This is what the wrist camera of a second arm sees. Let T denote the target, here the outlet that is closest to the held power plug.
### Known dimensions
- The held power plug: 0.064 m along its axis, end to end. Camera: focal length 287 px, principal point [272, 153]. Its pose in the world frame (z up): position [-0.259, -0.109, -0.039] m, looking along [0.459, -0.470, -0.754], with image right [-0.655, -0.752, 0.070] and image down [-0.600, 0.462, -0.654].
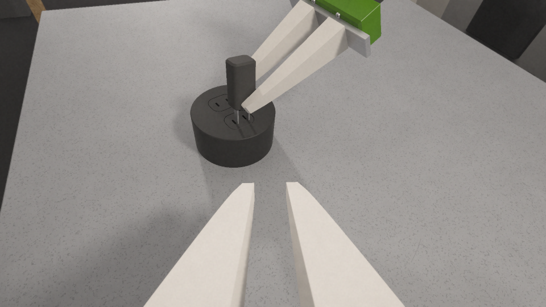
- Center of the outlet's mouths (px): [239, 119]
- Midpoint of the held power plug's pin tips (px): [242, 120]
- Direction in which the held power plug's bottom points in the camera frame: [-0.05, 0.77, 0.63]
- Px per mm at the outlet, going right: 1.0
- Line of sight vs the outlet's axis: 48 deg
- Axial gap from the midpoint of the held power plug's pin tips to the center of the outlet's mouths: 1.1 mm
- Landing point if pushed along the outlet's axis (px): [242, 121]
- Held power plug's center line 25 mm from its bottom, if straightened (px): [241, 101]

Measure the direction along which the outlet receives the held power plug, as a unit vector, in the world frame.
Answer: [0.00, 0.00, -1.00]

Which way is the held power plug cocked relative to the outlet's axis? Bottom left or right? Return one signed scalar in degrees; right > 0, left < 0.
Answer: 0

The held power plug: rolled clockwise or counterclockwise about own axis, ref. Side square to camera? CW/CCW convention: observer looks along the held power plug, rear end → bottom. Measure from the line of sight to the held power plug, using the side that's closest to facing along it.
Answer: Counterclockwise

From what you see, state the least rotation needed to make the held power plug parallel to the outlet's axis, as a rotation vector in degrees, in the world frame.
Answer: [-6, -8, 0]

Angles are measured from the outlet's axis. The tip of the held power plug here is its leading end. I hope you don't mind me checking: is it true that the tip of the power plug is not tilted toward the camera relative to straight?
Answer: No

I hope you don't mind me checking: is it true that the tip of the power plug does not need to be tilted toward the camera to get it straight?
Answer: Yes

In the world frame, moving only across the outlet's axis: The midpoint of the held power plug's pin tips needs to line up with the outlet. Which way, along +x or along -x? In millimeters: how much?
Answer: +x, 4.3 mm

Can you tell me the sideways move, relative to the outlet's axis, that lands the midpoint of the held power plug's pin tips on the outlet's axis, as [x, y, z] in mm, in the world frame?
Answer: [4.3, 0.6, 0.0]
